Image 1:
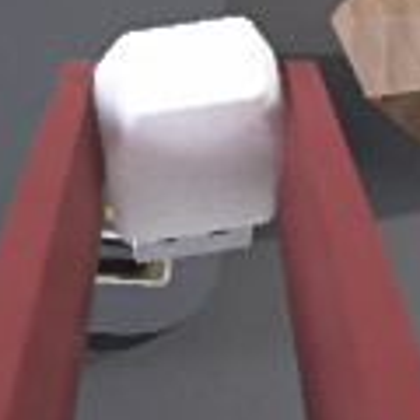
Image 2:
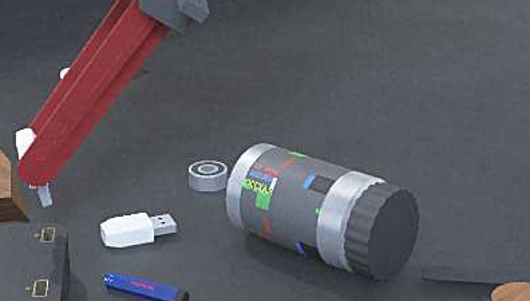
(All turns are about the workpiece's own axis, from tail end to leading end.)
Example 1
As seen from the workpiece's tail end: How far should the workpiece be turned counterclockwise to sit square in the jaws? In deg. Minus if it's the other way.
-10
